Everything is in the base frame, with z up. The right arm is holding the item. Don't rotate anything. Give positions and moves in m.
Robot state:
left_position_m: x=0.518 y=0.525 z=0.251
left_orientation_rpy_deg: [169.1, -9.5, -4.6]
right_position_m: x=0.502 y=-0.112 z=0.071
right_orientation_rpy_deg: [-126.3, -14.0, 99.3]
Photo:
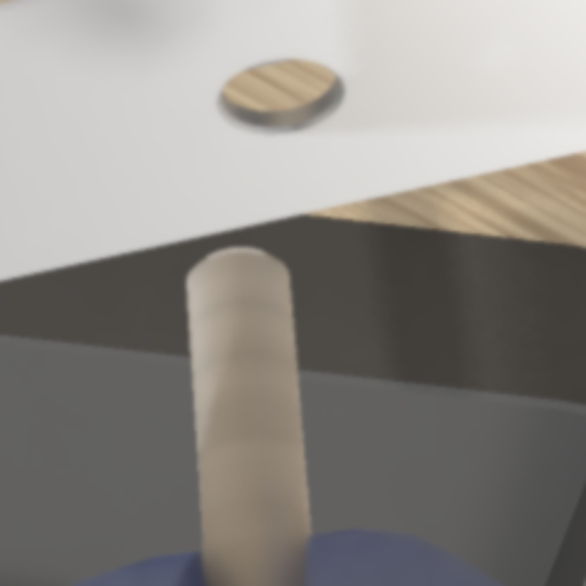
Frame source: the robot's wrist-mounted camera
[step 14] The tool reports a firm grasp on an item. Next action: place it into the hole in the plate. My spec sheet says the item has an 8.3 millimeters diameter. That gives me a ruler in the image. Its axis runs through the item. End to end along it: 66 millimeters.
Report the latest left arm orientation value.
[169.1, -9.5, -4.6]

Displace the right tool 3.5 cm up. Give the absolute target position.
x=0.502 y=-0.112 z=0.106
